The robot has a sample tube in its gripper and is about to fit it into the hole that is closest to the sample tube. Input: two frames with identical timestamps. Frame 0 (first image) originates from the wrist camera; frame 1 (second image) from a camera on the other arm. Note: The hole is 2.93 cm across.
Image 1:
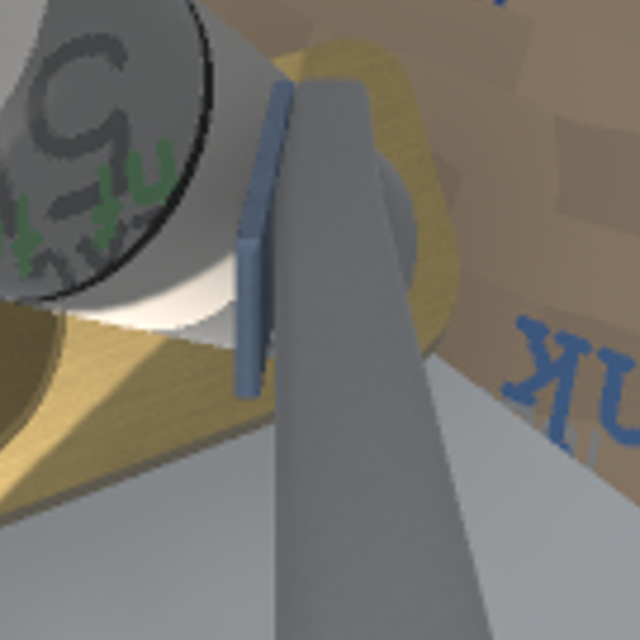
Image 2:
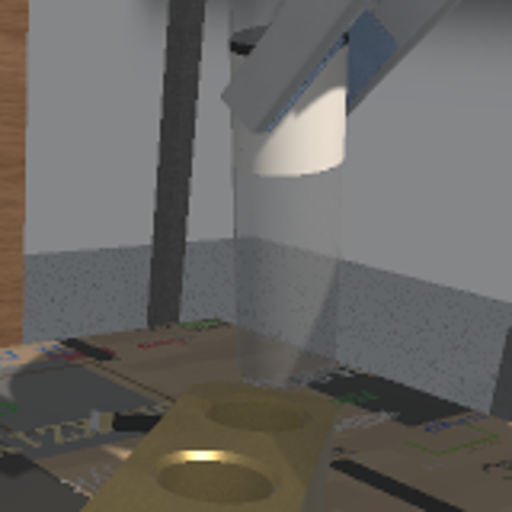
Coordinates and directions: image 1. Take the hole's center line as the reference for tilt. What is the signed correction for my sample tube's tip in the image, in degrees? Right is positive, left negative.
-12°
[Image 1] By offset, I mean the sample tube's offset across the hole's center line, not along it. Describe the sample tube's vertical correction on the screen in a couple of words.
Move it up
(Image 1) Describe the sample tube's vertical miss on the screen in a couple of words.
Too far down
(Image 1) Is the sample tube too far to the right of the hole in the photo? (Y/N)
Y
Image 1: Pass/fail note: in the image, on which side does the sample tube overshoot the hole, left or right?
Right
